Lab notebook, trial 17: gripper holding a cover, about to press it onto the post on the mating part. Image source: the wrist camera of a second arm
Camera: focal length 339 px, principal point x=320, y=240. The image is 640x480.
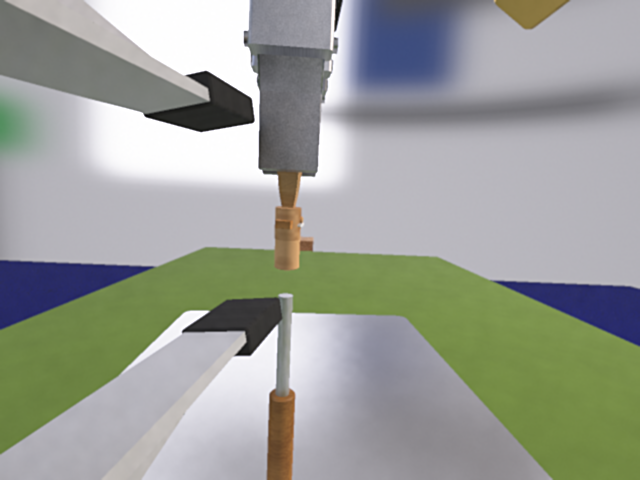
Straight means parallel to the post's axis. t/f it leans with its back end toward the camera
true
